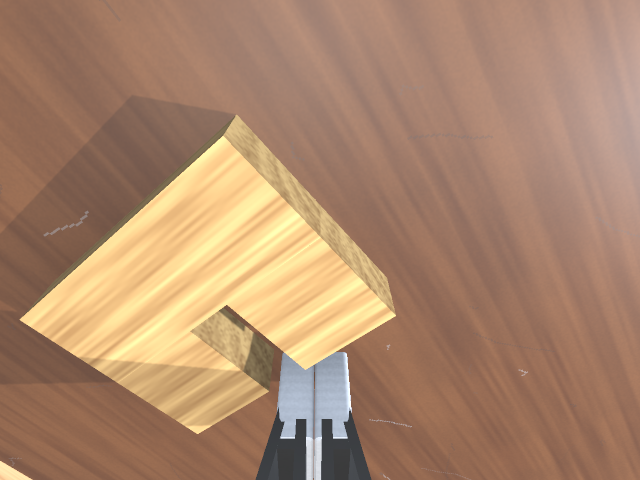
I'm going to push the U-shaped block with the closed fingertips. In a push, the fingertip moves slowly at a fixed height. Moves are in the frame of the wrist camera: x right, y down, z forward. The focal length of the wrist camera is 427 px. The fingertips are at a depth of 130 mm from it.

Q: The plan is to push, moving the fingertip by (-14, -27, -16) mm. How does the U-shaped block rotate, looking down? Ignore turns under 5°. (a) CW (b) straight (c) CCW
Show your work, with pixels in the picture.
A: The push goes from (314, 374) to (259, 292).
In the picture, it goes mostly up.
The center of mass is at (210, 294). Projected to the push's height, it's at (211, 289).
The push's line passes right of the center of mass.
Pushing up, right of the center of mass, turns it counterclockwise.
Answer: c

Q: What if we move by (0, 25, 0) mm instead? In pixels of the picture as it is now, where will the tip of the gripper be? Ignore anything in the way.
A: (314, 456)
